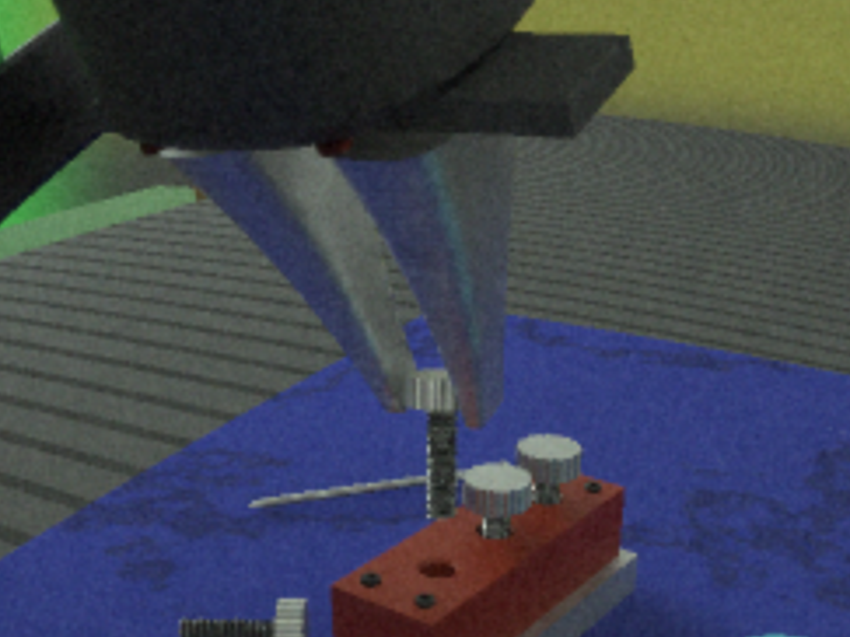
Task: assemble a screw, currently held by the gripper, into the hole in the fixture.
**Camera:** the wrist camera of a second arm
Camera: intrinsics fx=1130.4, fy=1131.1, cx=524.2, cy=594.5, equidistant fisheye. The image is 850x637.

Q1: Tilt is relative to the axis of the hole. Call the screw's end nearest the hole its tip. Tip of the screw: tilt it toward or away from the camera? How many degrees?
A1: Away, 11.1°
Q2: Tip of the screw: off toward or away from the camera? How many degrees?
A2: Toward, 11.1°
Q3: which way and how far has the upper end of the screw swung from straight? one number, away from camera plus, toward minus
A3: +11.1°
